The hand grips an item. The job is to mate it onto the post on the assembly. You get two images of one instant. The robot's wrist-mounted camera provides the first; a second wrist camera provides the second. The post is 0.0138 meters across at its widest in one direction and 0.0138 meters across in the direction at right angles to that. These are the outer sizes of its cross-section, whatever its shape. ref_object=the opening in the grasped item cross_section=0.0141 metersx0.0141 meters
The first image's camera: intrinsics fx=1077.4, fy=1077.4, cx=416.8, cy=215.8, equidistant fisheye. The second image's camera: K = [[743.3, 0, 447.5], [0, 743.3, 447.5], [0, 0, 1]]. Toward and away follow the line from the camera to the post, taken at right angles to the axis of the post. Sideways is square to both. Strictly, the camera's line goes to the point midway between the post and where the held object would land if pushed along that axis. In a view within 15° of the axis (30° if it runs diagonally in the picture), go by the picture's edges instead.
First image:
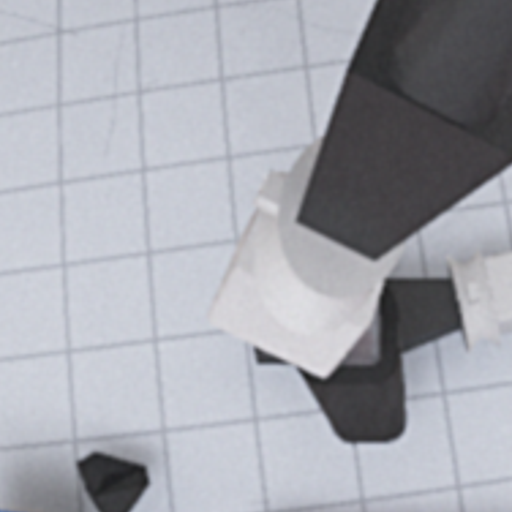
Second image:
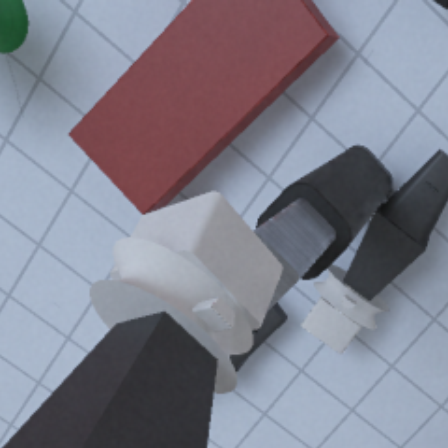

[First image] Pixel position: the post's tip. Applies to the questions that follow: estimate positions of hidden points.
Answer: (328, 272)
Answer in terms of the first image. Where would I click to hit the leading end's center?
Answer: (285, 300)
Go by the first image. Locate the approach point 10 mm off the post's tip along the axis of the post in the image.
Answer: (323, 255)
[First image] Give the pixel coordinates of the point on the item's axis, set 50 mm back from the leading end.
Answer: (434, 79)
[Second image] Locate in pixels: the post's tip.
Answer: (257, 274)
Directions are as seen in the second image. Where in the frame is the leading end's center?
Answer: (213, 243)
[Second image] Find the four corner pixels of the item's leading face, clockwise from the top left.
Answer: (138, 215), (218, 188), (286, 269), (210, 289)
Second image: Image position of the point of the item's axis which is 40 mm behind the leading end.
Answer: (132, 418)
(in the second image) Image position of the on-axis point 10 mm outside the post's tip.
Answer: (244, 286)
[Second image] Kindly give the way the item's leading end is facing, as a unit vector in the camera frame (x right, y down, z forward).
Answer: [0.17, -0.85, 0.51]
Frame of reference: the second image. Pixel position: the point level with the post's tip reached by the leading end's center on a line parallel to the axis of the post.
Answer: (240, 225)
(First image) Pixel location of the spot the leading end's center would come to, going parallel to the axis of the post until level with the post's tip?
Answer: (297, 326)
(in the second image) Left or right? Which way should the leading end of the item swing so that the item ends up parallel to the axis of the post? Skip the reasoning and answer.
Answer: Left
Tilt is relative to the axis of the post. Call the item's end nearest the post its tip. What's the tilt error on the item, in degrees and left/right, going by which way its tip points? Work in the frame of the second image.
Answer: 8° right
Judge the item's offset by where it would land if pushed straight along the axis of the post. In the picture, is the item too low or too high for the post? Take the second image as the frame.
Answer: It's too high in the picture.
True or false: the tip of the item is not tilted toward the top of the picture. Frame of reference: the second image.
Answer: False
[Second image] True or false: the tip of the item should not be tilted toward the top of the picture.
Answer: True
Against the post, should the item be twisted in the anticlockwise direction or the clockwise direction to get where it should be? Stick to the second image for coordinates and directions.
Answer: anticlockwise
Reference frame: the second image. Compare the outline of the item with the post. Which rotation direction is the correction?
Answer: Counterclockwise
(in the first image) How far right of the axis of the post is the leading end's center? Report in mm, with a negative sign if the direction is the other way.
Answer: -8.0
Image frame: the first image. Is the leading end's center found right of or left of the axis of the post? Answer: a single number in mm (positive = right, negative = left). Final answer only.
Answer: -8.0
